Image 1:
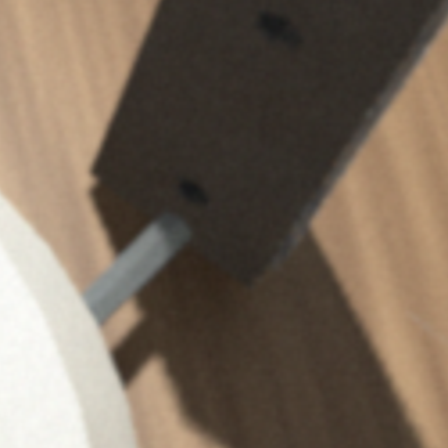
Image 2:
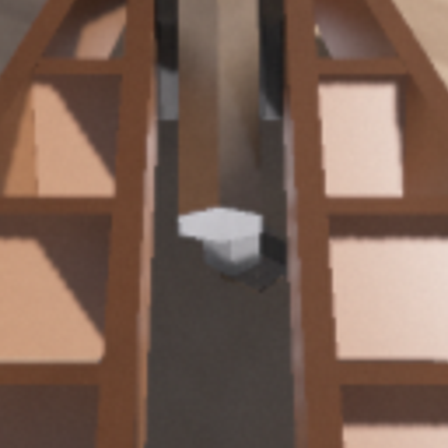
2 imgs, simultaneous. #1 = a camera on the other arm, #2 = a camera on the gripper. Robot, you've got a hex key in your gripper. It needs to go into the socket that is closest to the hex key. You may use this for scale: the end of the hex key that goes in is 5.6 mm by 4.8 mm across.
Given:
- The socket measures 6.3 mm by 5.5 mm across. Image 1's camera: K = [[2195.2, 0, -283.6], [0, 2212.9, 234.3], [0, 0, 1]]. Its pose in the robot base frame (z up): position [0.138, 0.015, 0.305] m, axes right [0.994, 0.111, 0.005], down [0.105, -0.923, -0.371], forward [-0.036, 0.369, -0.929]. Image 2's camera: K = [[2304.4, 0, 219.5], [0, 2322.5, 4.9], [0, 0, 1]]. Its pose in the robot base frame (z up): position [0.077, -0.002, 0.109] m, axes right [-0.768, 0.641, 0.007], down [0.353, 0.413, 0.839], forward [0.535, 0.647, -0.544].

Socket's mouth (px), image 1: (192, 193)
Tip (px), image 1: (177, 226)
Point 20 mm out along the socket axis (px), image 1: (112, 295)
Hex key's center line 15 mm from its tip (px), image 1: (110, 292)
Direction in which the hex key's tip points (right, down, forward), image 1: [0.70, -0.61, 0.37]
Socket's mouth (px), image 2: (256, 257)
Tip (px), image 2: (232, 248)
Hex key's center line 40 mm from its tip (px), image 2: (224, 52)
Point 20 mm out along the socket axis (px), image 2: (228, 148)
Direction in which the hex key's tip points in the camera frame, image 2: [0.02, 0.45, 0.90]
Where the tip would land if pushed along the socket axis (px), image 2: (241, 282)
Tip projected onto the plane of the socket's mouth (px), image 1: (203, 192)
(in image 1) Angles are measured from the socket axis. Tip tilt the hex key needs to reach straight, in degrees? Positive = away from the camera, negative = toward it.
-6°
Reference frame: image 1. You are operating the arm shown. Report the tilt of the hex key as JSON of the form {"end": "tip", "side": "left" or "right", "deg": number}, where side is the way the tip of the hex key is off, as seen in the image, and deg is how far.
{"end": "tip", "side": "right", "deg": 7}
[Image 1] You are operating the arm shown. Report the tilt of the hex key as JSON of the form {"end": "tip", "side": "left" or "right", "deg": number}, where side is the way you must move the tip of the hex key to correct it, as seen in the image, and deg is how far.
{"end": "tip", "side": "left", "deg": 7}
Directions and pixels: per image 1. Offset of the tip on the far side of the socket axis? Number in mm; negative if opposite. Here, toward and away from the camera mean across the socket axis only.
-3
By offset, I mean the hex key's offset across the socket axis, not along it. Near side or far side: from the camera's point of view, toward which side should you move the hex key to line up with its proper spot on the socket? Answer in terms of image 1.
Far side
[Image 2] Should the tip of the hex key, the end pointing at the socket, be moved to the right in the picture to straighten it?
Yes
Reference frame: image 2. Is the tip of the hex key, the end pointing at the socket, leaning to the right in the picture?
No
